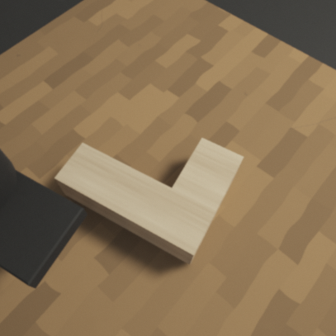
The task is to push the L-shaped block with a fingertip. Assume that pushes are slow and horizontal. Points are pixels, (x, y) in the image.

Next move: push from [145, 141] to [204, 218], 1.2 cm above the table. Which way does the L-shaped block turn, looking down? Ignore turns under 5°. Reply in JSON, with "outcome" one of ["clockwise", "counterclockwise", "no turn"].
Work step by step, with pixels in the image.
In the image, it goes mostly down.
The center of mass is at [156, 195].
The push's line passes right of the center of mass.
Pushing down, right of the center of mass, turns it clockwise.
Answer: {"outcome": "clockwise"}
